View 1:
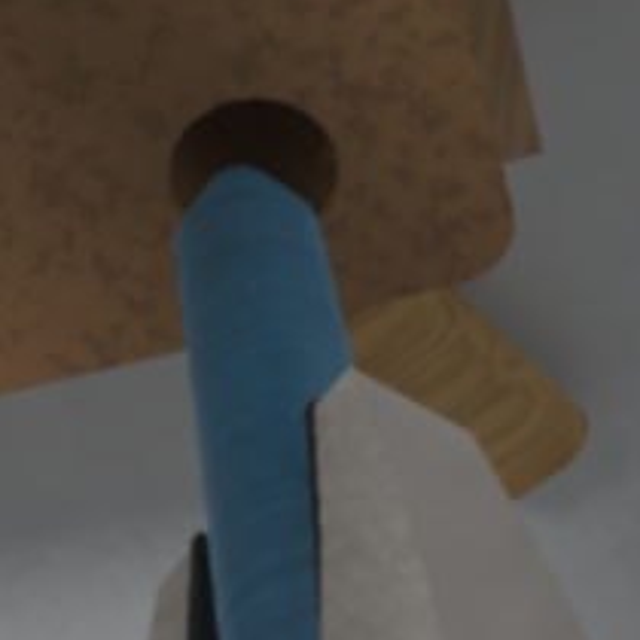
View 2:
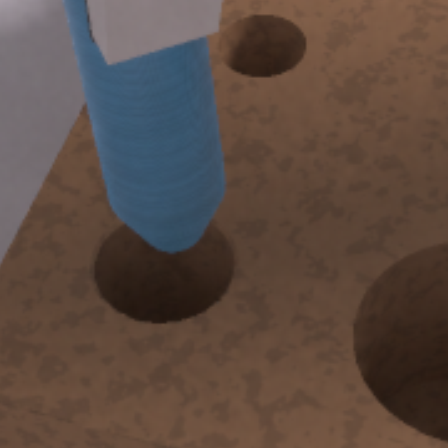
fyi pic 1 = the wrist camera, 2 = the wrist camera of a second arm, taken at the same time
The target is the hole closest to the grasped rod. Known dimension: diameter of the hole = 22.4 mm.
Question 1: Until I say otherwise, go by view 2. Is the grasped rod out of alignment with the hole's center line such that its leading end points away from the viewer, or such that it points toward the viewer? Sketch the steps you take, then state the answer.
If it were straight, the grasped rod would be seen about 39° from end-on
It's seen about 37° from end-on
Its tail end leans 39 - 37 = 2° toward the viewer, so its leading end points away from the viewer
=> Away
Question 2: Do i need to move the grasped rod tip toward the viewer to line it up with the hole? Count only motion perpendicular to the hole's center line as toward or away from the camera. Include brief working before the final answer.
View 2: leading end at (174, 227), hole at (164, 263)
View 1: leading end at (239, 197), hole at (253, 174)
Let g be the gap along the axis, d the offset away from view 2's camera, and s the offset to the right in view 2
s ≈ 2.2 mm
In view 2 it looks 5.3 mm out along the axis: 0.62 g + 0.79 d - 0.01 s = 5.3
In view 1 it looks -2.1 mm across the axis (right is positive): -0.81 d - 0.59 s = -2.1
Solving: g = 7.3 mm, d = 1.0 mm
=> Yes
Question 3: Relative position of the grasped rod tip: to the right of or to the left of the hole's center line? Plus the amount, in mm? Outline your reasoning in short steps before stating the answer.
Leading end at (174, 227), hole at (164, 263)
Gap along the axis ≈ 7.4 mm
Pushed straight in, it lands at (177, 257)
Its miss has a component of 14.1 px to the right
Scale that way ≈ 6.32 px/mm
Offset = 14.1 / 6.32 = 2.2 mm
=> Right, 2.2 mm
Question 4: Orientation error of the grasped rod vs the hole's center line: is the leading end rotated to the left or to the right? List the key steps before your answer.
Leading end at (174, 227)
30 mm back along its center line: (151, 101)
If it were straight, that would be at (158, 93)
The difference has a component of 8.3 px to the left
At about 7.14 px/mm, that's 8.3 / 7.14 = 1.2 mm
Its tail end leans asin(1.2 / 30) = 2° that way, so its leading end points to the right
=> Right
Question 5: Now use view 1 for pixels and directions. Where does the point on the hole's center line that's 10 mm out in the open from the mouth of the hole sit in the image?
(257, 215)
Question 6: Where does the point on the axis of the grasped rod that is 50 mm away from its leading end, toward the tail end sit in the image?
(286, 458)
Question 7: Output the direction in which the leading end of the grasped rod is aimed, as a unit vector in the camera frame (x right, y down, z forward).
[-0.07, -0.46, 0.89]
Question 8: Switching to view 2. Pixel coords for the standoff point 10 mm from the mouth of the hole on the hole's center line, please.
(159, 223)
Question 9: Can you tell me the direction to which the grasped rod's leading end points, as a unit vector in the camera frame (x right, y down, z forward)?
[0.08, 0.58, 0.81]
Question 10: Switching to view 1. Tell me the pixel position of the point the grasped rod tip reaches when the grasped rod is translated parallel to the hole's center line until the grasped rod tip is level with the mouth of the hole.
(237, 167)
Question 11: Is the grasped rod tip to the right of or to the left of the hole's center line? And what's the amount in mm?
Left, 2.1 mm
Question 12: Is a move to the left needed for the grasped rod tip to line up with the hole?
No
